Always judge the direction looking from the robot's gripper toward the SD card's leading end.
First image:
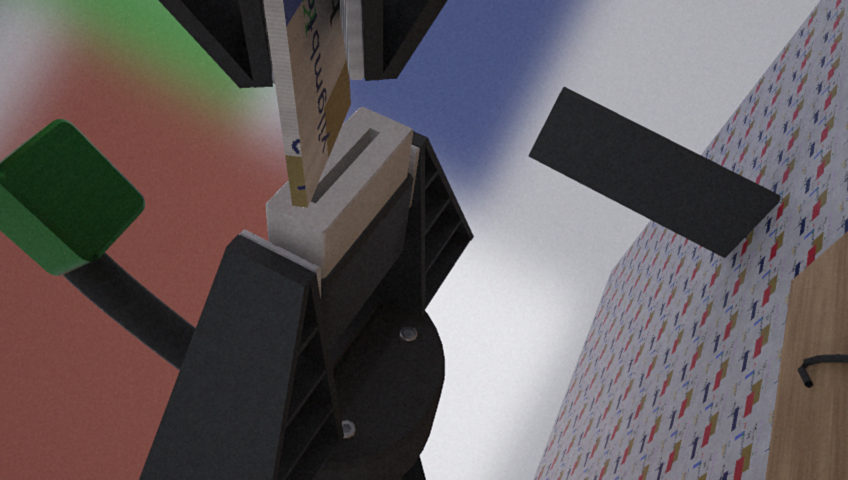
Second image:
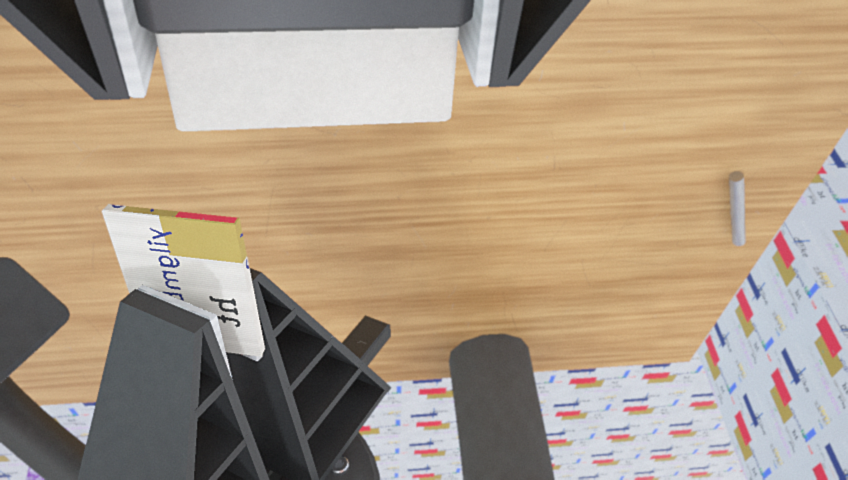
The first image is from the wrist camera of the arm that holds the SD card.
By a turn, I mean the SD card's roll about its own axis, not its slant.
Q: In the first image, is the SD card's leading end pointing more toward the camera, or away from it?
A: Away
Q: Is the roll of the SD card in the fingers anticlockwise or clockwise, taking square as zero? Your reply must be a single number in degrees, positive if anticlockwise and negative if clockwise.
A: -17.9
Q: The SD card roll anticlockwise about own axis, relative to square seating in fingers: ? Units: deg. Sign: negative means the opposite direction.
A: -17.9
